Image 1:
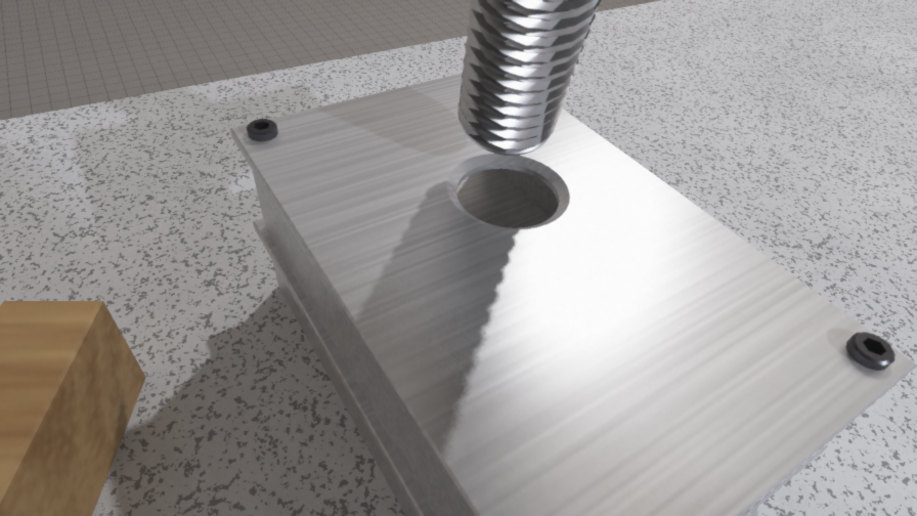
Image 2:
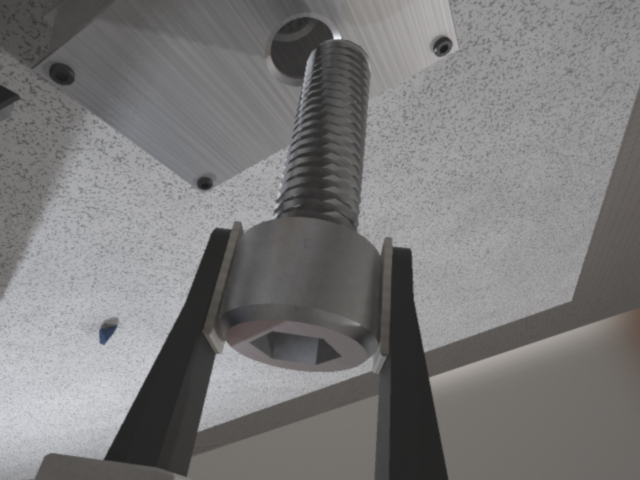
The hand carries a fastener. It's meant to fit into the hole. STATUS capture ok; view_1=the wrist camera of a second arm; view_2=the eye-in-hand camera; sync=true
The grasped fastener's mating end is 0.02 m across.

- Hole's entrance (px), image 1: [508, 188]
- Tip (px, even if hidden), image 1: [506, 117]
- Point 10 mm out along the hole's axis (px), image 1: [515, 146]
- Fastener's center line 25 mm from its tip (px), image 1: [530, 14]
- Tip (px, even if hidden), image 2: [339, 68]
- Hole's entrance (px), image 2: [303, 52]
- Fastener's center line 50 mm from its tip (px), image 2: [320, 192]
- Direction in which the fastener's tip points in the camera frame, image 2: [0.12, -0.84, 0.54]
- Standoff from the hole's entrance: 0.011 m
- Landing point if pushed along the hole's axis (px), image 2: [330, 47]
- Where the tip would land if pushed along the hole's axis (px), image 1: [499, 163]

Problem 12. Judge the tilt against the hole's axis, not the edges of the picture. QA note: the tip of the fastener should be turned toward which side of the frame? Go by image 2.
Left

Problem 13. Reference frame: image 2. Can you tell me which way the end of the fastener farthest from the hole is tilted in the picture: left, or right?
Left

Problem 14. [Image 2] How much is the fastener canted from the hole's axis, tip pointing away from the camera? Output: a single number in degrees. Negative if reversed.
+8

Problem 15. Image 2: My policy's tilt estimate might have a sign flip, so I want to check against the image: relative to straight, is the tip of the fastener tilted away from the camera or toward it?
The tip is tilted away from the camera.

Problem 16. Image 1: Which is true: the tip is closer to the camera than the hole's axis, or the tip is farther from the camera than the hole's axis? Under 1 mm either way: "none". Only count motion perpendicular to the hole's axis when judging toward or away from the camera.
Farther
